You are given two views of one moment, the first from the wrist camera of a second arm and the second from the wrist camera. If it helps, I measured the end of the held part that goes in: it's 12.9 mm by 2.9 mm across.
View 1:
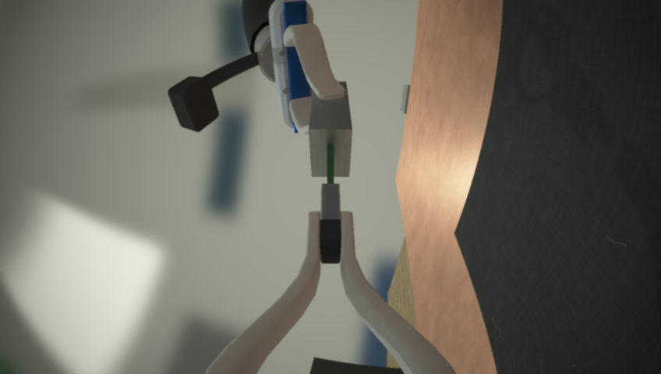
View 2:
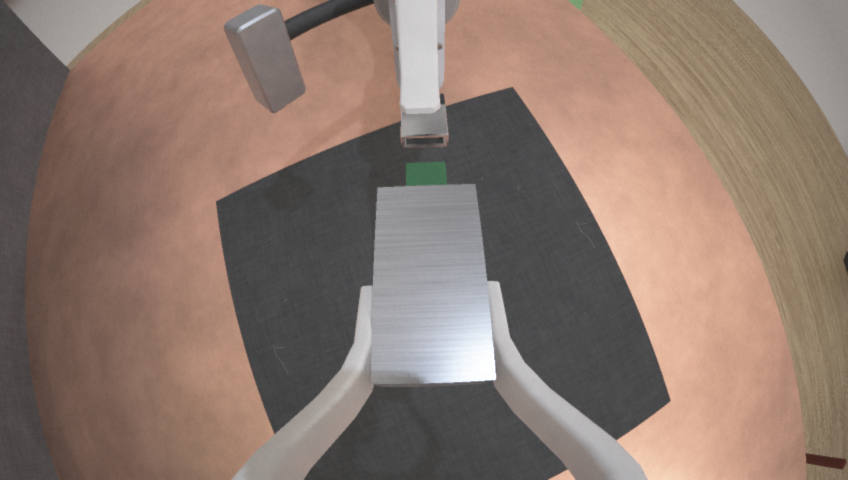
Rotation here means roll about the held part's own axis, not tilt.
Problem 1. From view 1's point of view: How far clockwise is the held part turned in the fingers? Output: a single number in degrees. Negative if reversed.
0
